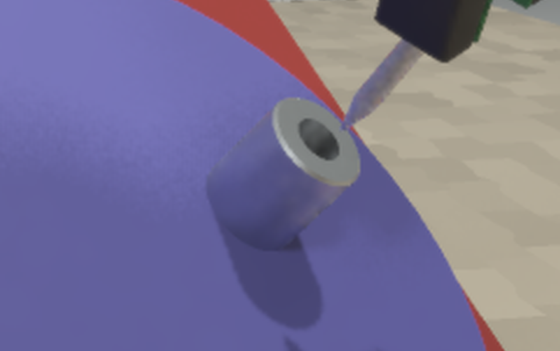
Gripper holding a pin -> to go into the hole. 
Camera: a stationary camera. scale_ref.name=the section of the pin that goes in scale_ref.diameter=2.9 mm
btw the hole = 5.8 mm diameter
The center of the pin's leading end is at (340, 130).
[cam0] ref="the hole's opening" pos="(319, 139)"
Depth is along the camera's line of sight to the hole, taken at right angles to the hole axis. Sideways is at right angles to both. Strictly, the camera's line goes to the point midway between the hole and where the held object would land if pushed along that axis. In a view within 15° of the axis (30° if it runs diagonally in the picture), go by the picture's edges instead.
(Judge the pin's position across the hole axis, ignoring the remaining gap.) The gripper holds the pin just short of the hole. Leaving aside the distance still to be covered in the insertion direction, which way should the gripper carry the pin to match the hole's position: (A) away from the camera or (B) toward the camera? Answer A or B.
A
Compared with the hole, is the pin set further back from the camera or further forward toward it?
Further forward
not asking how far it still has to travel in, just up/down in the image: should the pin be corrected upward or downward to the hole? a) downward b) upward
b
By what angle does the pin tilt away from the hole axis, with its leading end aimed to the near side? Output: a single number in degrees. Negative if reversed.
12
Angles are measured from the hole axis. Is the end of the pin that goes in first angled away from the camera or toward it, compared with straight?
toward
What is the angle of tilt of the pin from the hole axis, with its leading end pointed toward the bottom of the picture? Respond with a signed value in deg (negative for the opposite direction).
5
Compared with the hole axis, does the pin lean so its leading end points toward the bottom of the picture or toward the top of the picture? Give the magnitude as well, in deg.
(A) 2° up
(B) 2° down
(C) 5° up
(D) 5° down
D
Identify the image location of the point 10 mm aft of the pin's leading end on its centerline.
(397, 64)
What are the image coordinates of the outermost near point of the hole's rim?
(308, 149)
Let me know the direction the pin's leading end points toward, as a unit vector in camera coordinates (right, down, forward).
[-0.62, 0.74, 0.26]
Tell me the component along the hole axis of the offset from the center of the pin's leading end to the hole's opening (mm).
5.0 mm
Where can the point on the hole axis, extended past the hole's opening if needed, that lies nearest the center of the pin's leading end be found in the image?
(346, 112)
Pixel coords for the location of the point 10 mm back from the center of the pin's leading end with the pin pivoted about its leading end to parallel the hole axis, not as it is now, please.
(397, 75)
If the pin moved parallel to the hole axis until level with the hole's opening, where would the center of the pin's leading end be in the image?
(313, 157)
